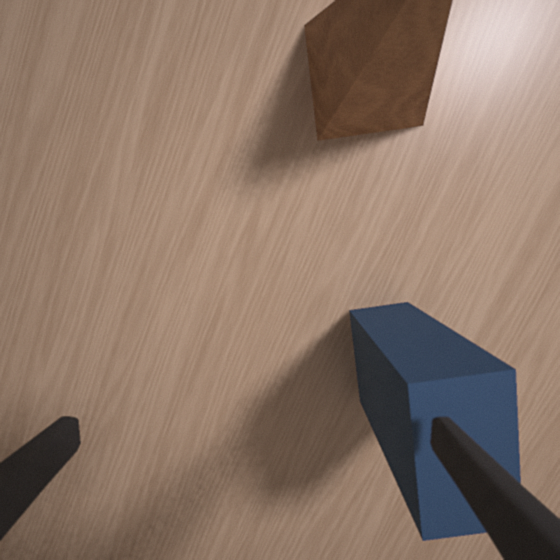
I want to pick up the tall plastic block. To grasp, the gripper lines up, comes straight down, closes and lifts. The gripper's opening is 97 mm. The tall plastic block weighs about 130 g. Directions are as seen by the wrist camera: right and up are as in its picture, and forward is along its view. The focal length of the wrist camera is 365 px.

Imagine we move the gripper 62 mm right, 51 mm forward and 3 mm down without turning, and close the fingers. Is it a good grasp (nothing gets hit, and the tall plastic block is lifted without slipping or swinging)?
Yes.

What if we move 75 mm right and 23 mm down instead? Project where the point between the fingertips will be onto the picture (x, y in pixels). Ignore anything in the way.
(527, 513)

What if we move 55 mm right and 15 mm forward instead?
(432, 412)
